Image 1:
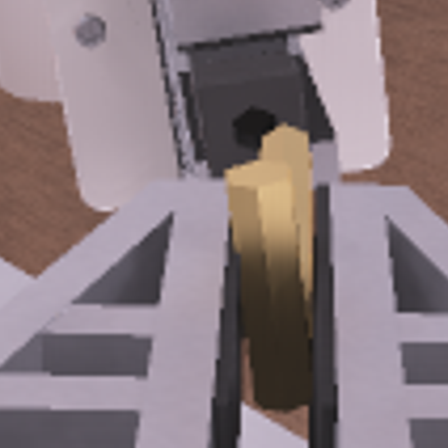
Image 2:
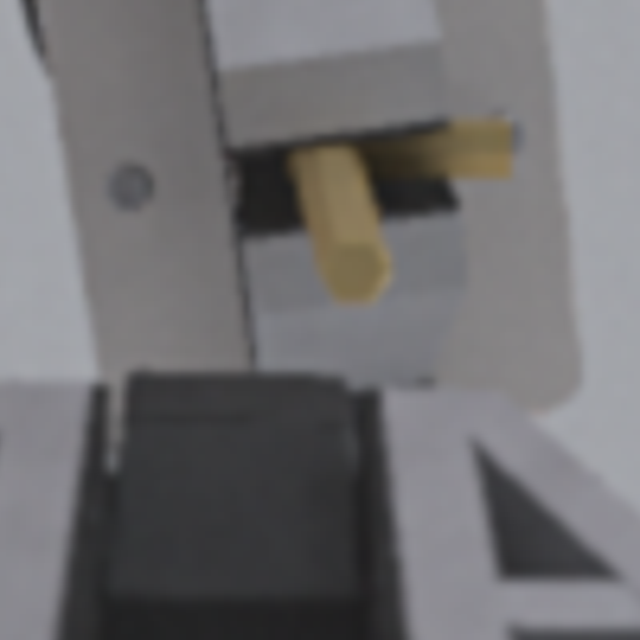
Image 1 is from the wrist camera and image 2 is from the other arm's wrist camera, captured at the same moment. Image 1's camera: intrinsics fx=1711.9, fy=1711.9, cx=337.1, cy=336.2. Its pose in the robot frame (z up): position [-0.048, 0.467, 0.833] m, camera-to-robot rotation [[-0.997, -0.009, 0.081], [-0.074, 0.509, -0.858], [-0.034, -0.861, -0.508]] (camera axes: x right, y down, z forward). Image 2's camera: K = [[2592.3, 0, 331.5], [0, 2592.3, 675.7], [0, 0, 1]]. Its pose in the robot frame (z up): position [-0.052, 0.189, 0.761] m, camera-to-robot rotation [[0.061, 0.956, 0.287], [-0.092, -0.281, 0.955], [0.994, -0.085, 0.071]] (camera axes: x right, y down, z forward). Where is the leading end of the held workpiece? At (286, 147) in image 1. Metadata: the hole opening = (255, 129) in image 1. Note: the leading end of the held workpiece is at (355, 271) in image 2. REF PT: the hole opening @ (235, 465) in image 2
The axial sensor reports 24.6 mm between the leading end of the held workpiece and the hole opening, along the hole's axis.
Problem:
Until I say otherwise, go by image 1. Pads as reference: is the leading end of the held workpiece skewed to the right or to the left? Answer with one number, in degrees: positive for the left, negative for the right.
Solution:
0.0
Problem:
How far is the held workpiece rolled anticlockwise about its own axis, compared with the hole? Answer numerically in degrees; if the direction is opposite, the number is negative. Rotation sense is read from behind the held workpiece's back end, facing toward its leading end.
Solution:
-1.2
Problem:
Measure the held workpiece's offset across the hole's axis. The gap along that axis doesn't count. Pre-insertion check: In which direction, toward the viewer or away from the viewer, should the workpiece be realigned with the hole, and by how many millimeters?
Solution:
Away from the viewer, 6.4 mm
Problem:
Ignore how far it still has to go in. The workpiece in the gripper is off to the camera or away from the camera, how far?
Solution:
To the camera, 6.4 mm.
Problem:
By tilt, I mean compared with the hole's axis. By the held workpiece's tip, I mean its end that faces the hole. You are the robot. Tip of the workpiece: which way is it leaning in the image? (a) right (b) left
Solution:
a
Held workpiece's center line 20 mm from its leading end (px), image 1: (284, 248)
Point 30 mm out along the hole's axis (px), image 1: (291, 247)
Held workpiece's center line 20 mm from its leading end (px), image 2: (337, 200)
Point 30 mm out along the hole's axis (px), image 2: (238, 254)
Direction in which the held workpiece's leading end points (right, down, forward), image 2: [0.05, 0.37, -0.93]
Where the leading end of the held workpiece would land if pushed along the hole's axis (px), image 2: (372, 447)
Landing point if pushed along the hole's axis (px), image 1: (257, 62)
